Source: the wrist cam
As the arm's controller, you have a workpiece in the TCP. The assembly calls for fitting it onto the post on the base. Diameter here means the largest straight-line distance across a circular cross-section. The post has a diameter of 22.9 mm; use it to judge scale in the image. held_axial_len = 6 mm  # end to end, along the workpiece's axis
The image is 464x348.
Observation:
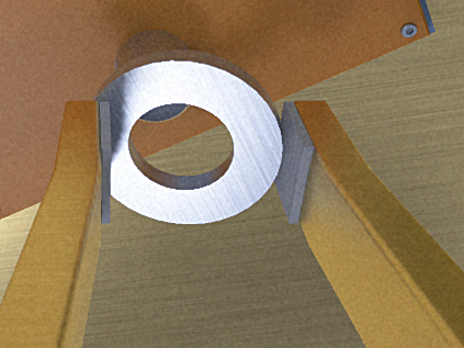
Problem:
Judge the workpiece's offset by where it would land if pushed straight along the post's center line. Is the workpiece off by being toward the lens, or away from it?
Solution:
Away from the lens, 4.1 mm.
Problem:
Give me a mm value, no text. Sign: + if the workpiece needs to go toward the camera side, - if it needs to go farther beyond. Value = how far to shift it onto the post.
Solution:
4.1
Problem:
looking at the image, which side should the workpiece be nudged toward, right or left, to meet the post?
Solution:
left
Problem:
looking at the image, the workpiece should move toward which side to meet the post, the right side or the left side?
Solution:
the left side
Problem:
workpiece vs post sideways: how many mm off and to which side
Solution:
5.2 mm, right
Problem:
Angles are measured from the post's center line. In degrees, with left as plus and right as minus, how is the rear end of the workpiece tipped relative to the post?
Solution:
+10.4°
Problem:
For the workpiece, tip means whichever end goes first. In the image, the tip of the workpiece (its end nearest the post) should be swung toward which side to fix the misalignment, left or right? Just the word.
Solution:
left
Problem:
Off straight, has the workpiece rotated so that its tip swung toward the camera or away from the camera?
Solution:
Away from the camera
